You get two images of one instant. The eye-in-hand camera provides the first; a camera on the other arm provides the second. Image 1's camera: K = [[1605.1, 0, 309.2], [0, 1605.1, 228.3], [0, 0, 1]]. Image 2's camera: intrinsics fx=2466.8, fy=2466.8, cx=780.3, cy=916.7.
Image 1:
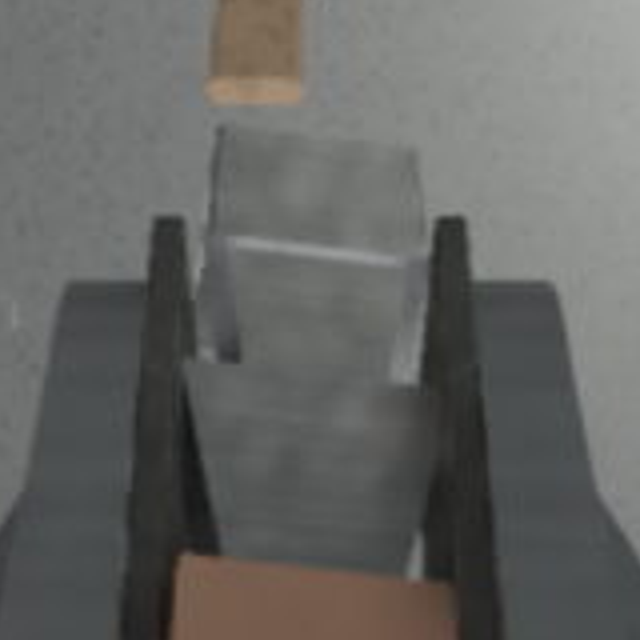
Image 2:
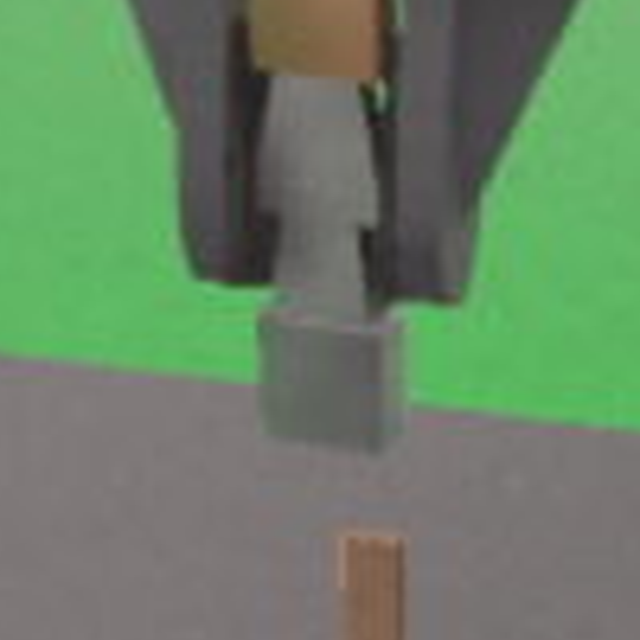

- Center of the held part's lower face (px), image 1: (309, 187)
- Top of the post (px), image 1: (255, 91)
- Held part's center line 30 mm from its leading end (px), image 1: (309, 526)
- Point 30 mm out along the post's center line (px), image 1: (238, 368)
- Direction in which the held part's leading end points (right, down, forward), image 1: [0.00, -0.55, 0.83]
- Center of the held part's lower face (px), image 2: (335, 431)
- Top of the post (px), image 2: (371, 536)
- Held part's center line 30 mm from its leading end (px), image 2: (326, 127)
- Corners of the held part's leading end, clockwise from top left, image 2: (260, 436), (292, 406), (410, 427), (380, 457)
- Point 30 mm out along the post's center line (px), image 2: (364, 245)
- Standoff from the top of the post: 10.4 mm
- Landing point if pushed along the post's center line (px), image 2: (338, 527)
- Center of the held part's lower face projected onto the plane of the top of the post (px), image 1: (309, 106)
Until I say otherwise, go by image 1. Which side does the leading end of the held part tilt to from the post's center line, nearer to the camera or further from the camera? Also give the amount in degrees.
0 degrees
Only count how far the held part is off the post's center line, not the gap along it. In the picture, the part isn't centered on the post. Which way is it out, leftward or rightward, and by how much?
Rightward, 3.7 mm
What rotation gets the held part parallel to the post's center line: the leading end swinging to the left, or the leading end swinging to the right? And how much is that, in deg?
0 degrees
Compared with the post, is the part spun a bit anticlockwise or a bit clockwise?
clockwise
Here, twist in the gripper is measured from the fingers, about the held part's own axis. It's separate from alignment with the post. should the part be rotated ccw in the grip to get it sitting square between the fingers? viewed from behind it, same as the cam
yes
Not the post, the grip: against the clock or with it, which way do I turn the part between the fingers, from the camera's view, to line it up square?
against
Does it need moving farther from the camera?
No.
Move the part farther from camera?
No
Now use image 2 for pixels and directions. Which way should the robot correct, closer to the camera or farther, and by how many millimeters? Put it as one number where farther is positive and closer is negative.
-2.0 mm
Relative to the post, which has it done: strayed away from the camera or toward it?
away
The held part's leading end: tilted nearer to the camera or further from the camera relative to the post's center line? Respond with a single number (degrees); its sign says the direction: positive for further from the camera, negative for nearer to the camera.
0
